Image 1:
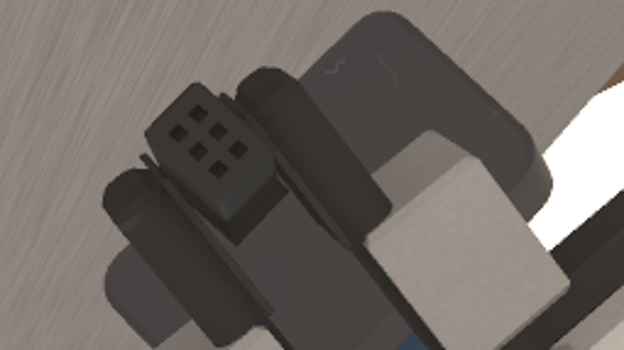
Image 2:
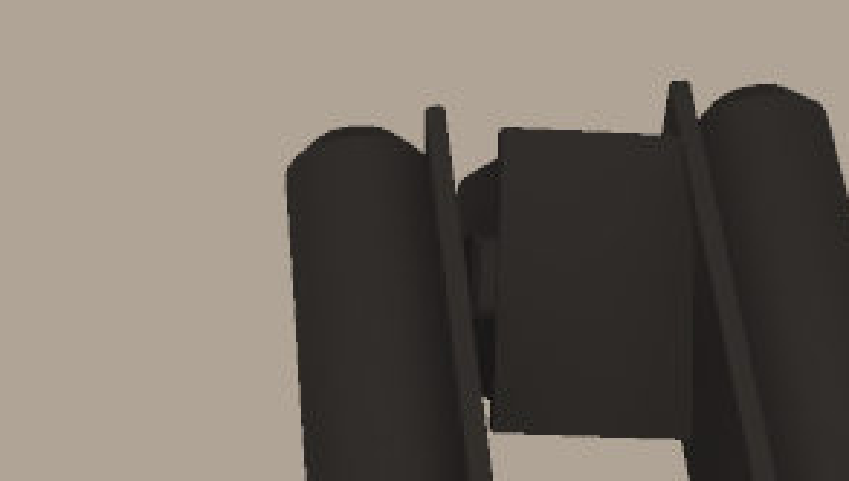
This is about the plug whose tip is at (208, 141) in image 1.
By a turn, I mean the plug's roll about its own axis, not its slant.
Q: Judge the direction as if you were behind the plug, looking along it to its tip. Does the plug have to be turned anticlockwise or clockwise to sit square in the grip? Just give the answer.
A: Anticlockwise
